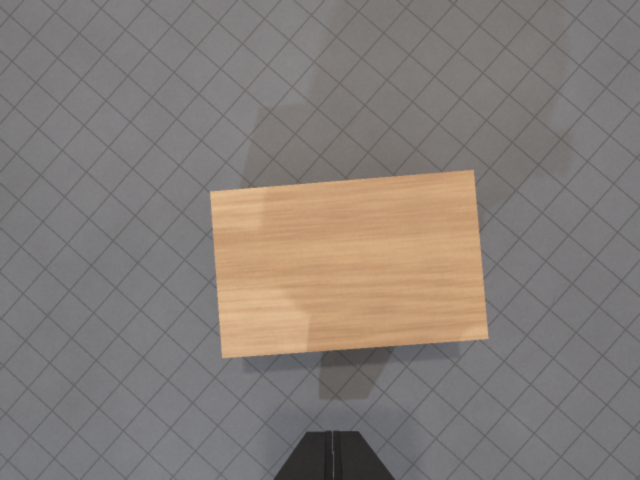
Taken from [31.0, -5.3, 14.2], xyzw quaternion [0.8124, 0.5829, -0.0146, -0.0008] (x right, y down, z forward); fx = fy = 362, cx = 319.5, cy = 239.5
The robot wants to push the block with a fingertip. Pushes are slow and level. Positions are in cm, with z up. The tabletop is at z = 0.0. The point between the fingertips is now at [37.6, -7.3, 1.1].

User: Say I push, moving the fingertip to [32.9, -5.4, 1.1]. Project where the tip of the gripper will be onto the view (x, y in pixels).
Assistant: [341, 296]

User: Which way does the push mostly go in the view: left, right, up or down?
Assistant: up

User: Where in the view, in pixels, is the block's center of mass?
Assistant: [345, 262]

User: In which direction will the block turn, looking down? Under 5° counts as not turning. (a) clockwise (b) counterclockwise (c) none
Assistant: c

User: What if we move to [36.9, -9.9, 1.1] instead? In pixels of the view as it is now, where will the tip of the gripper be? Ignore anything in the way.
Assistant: [258, 444]

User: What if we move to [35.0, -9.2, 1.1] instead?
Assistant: [260, 387]

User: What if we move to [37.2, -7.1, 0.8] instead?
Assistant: [333, 422]
